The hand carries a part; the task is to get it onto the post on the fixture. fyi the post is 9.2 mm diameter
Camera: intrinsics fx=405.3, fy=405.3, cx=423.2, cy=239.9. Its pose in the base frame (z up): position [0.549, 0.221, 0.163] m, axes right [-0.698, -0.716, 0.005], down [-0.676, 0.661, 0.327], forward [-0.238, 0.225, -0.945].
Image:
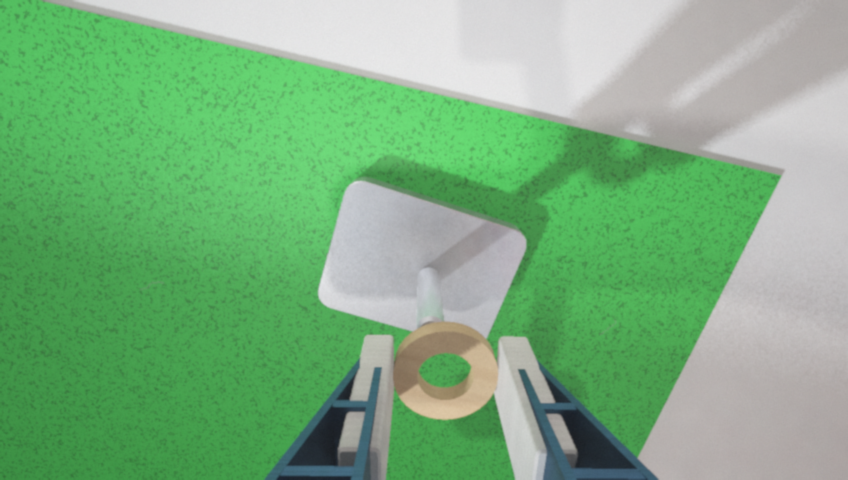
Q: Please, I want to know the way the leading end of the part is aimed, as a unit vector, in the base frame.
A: [0.00, 0.00, -1.00]
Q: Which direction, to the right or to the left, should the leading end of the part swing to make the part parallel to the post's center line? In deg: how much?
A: 0°
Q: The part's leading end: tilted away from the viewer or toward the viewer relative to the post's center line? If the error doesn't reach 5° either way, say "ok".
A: ok
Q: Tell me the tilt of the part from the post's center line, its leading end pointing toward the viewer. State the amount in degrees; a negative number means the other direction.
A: 0
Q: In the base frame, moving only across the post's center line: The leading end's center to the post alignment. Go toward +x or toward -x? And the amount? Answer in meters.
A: +x, 0.0066 m
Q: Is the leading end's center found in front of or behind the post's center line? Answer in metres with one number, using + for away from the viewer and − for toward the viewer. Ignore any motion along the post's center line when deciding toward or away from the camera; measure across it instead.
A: 0.0057
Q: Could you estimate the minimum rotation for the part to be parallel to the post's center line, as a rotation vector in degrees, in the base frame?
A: [0, 0, 0]
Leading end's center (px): [444, 365]
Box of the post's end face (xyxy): [419, 320, 441, 340]
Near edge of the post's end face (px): [430, 320]
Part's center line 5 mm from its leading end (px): [445, 376]
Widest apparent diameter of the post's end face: 22 px
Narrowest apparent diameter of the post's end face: 19 px
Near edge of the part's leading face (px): [442, 321]
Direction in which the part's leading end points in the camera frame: [0.00, -0.33, 0.94]
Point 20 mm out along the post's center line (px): [432, 370]
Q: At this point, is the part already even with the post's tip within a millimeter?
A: No
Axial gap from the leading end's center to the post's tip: 0.0104 m
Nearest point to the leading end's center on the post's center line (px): [431, 349]
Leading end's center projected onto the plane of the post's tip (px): [442, 345]
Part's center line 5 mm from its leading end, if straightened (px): [445, 376]
